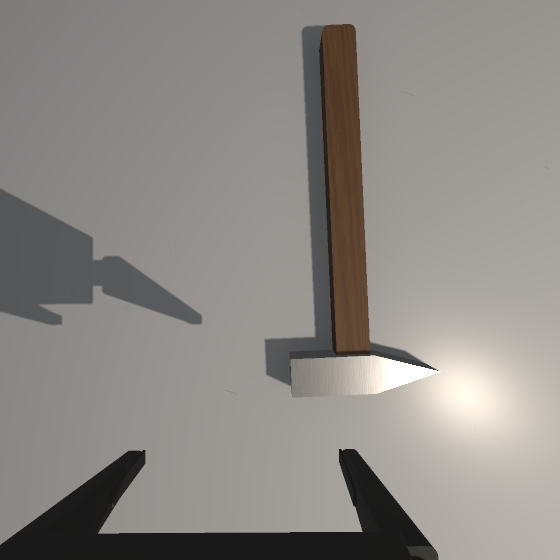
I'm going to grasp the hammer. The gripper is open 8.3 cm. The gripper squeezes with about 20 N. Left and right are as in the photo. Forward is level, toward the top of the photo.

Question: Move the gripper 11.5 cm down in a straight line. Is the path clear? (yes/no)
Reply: no
